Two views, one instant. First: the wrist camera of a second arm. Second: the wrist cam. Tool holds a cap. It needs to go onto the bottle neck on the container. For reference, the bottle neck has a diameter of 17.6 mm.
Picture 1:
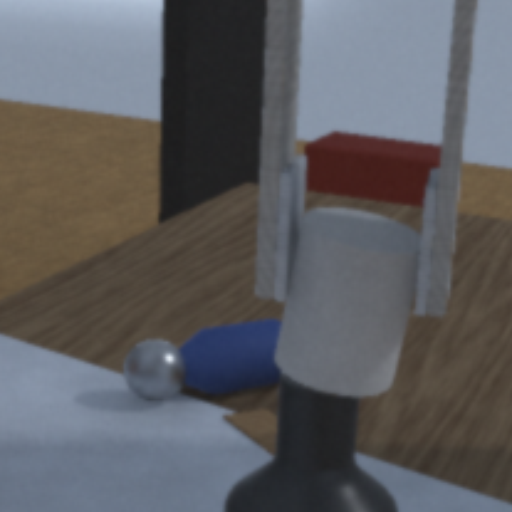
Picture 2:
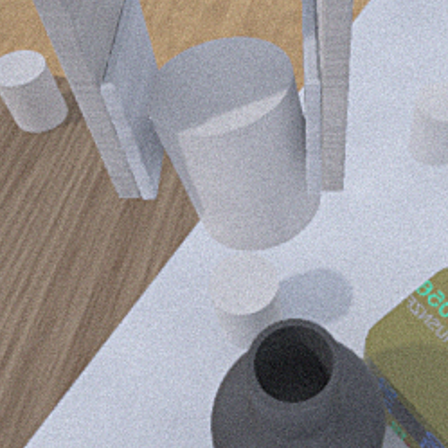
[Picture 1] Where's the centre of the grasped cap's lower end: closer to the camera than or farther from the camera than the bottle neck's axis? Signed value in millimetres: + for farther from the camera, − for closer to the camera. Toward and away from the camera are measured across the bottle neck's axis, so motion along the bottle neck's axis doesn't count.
-28.2
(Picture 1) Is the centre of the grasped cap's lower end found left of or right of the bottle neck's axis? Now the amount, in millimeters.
Right, 2.6 mm
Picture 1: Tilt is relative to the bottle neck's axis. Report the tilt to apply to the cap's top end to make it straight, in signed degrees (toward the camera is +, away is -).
-4°
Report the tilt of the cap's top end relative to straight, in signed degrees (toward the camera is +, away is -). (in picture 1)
+4°
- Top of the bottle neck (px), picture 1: [320, 376]
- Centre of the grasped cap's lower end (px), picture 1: [333, 369]
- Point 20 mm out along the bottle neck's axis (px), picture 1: [326, 287]
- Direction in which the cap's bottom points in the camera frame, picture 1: [-0.24, 0.88, 0.41]
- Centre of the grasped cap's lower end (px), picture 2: [261, 201]
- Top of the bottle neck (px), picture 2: [293, 362]
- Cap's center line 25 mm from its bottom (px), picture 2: [225, 102]
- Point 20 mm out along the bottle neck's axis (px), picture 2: [289, 313]
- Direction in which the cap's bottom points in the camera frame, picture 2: [0.14, 0.63, 0.76]
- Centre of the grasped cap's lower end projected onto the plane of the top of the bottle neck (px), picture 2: [265, 234]
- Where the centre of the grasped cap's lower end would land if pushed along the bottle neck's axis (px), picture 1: [330, 424]
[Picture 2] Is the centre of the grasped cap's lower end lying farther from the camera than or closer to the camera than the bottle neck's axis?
Farther
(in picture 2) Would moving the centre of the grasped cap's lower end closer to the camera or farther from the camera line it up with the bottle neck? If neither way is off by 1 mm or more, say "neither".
Closer
